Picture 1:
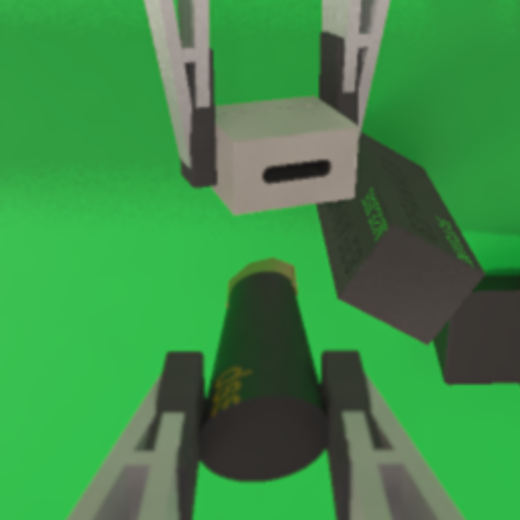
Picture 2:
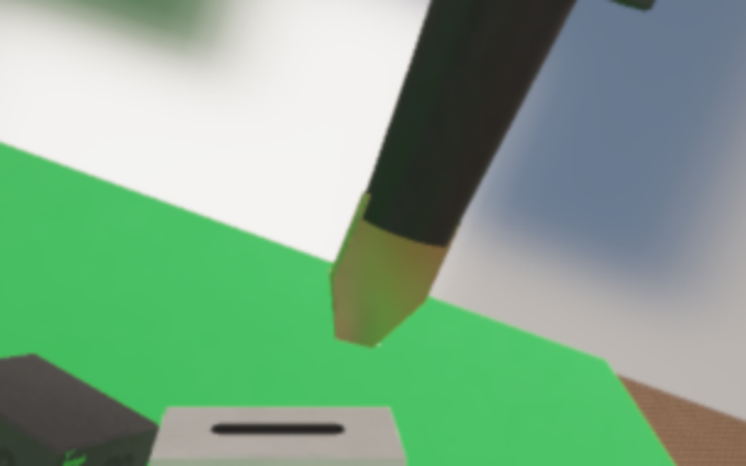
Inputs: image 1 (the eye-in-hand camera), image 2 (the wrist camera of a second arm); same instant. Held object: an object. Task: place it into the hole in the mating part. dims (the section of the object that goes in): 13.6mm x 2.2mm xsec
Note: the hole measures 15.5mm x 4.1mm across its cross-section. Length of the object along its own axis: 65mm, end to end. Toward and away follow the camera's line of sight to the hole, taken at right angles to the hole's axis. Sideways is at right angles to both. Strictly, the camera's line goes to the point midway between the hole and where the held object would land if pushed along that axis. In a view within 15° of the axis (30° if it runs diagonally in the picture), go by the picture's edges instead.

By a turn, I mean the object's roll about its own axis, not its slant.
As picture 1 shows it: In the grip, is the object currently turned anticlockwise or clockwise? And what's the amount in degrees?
anticlockwise, 14°
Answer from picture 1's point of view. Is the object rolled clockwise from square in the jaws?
no
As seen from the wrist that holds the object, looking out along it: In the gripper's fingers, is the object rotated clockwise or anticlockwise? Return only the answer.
anticlockwise
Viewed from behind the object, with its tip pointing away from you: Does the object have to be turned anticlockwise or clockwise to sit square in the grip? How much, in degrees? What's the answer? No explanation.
clockwise, 14°
